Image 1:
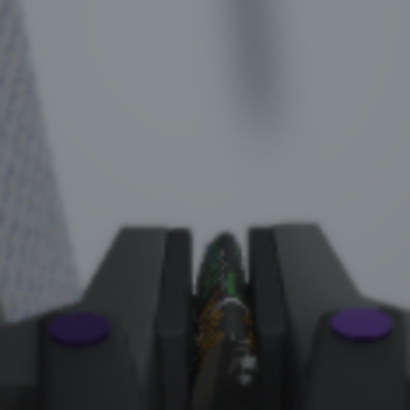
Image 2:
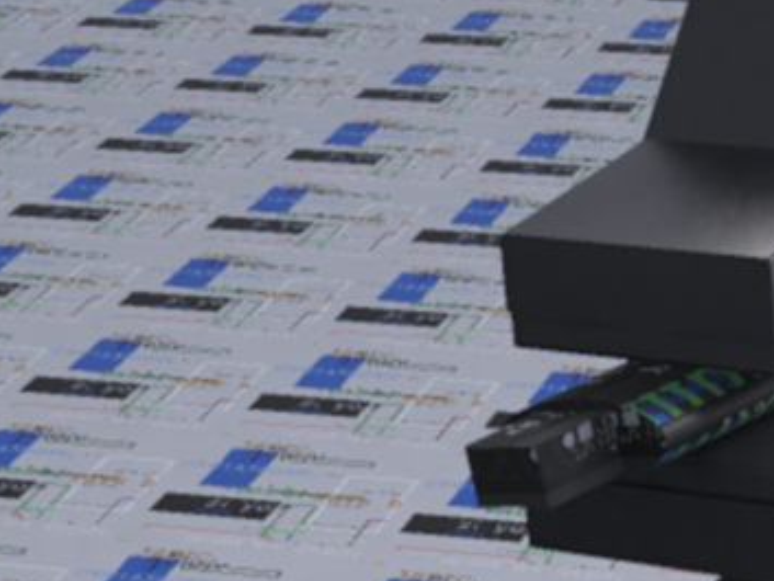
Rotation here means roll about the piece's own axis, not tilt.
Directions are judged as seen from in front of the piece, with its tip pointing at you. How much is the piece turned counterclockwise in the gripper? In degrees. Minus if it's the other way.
9
